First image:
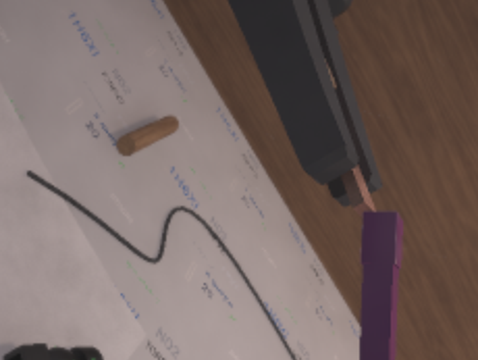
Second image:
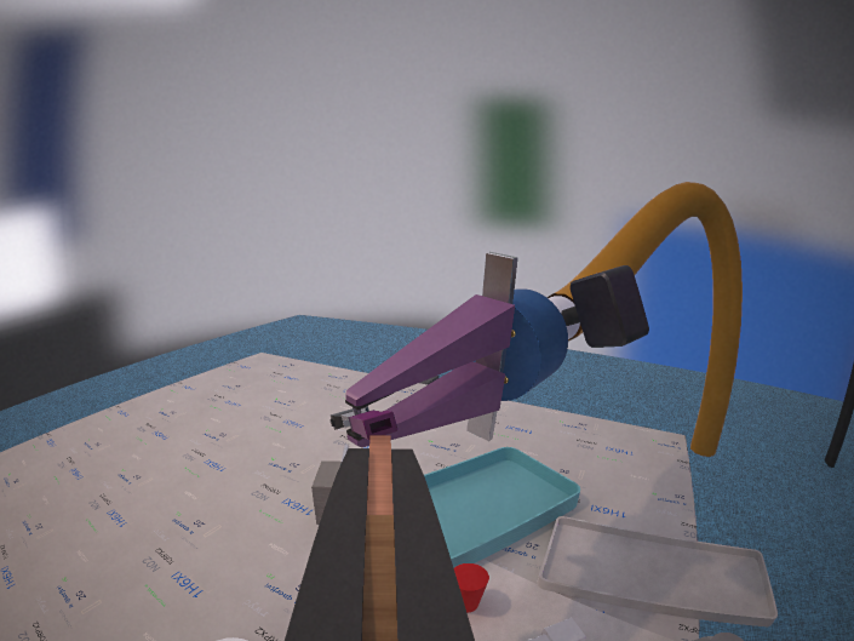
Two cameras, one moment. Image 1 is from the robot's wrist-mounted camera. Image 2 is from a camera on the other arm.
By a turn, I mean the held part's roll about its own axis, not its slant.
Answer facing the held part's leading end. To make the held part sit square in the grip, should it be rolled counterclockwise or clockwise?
Clockwise
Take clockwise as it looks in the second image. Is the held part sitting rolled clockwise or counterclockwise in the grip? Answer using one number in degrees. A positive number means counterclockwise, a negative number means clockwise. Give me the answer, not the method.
9
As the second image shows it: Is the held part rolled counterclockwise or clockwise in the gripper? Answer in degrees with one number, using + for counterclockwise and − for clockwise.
9
